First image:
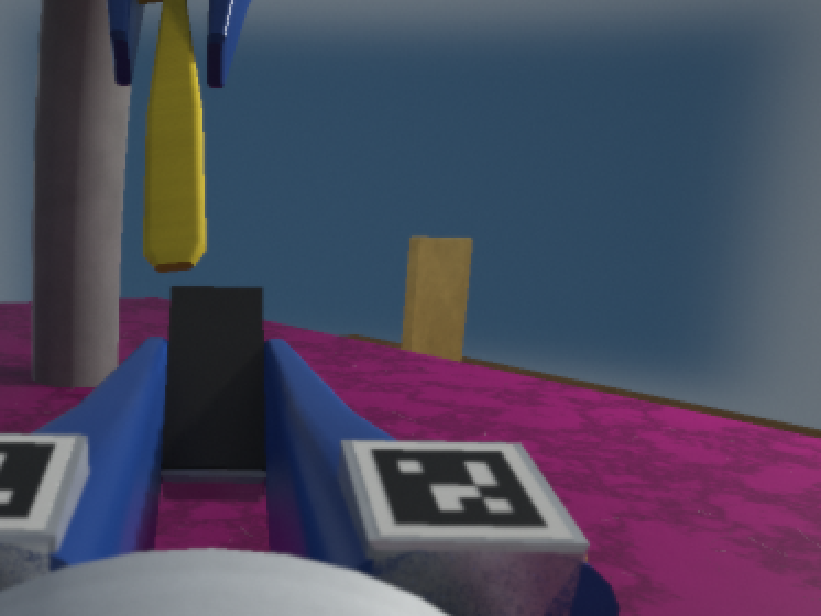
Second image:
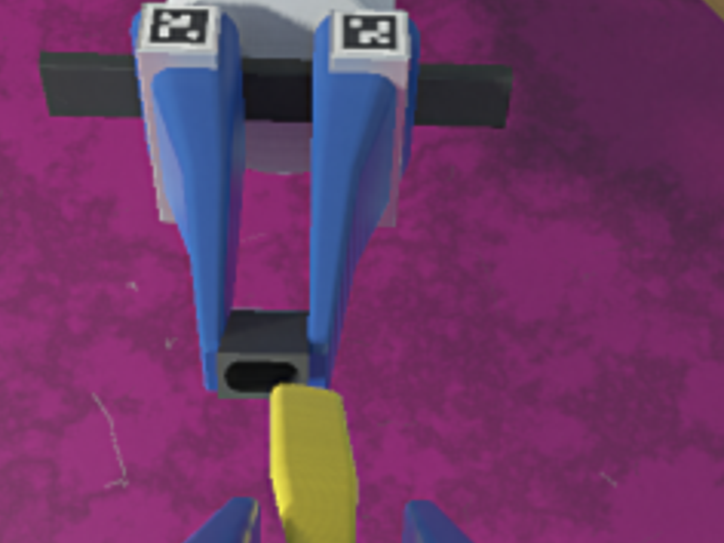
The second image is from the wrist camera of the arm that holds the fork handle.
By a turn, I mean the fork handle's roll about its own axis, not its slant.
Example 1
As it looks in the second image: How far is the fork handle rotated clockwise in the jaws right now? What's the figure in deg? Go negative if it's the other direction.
8
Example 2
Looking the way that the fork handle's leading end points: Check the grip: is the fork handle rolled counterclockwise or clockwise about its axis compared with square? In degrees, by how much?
8° clockwise
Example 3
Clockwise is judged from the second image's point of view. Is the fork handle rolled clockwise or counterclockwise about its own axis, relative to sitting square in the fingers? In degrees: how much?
8° clockwise
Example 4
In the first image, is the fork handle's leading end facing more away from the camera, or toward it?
Toward
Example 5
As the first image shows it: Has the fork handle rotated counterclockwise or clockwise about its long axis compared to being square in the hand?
Counterclockwise
